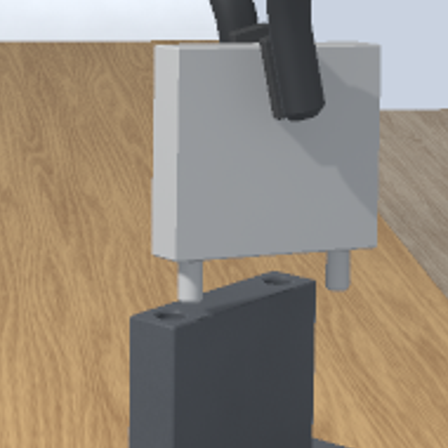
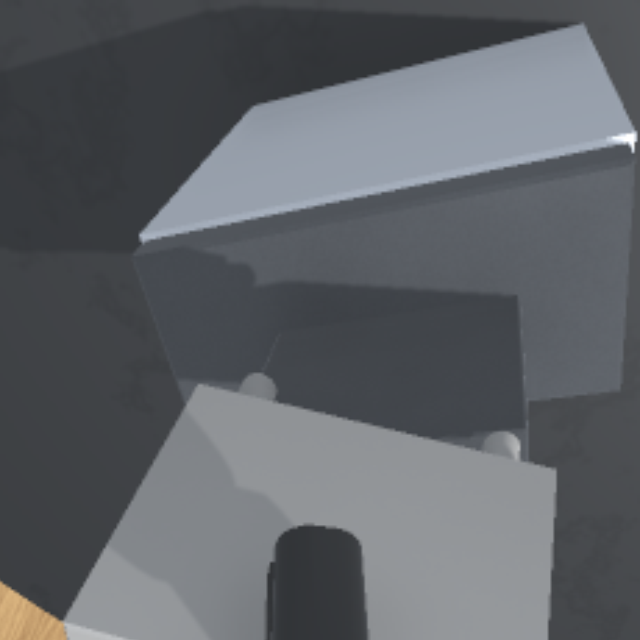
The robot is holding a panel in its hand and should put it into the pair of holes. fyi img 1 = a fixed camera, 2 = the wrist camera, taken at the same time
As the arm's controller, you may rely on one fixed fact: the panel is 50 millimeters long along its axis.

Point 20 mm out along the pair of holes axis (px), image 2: (356, 564)
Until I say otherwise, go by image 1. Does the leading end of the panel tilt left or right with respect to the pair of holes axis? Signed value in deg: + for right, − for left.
-0.1
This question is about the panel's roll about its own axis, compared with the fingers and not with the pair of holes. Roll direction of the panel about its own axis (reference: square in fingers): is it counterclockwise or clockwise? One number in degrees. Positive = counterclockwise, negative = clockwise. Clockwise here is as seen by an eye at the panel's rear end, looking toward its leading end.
2.9
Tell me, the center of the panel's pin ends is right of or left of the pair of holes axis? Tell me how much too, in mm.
Right, 7.9 mm
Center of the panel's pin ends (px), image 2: (379, 414)
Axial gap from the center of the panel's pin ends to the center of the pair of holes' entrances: 3.6 mm
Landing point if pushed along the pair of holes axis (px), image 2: (382, 401)
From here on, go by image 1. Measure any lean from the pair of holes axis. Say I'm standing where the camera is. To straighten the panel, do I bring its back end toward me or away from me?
Toward
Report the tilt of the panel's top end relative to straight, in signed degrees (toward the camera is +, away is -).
-6.4°
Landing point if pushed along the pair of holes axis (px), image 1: (264, 312)
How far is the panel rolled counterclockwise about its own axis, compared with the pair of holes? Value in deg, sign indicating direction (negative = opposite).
-20.4
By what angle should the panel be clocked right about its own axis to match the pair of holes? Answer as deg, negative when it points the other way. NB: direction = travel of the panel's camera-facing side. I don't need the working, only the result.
20.4
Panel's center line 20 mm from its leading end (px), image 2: (350, 510)
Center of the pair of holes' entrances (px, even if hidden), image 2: (372, 479)
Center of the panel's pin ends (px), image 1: (265, 295)
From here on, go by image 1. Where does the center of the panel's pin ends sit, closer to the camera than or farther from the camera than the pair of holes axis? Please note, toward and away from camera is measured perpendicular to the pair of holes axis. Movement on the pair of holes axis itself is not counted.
Closer
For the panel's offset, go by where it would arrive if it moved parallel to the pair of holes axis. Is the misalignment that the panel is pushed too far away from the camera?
No
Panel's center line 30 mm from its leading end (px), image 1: (268, 145)
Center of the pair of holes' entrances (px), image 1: (225, 297)
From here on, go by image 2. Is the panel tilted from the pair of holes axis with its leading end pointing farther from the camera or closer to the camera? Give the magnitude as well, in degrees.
Closer, 5.3°
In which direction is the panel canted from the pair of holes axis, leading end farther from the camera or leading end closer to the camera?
Closer
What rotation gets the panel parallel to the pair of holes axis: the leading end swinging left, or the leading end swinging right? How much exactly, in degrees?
Left, 3.5°
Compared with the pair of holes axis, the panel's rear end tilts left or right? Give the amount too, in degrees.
Left, 3.5°
